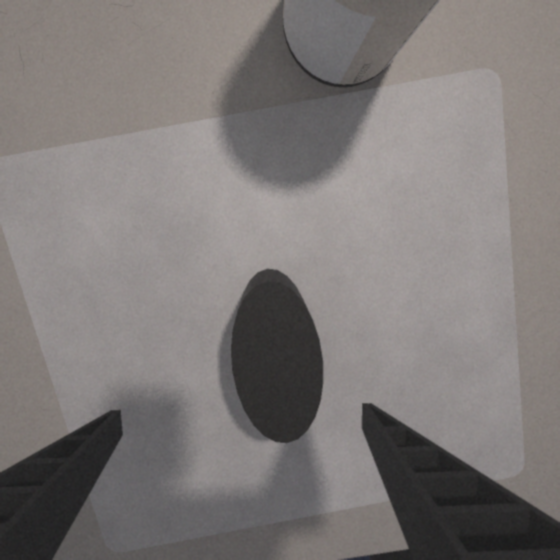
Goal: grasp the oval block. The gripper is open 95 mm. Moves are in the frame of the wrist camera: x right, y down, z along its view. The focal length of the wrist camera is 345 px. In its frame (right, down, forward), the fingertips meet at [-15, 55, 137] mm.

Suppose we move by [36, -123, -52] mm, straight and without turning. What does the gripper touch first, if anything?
Nothing
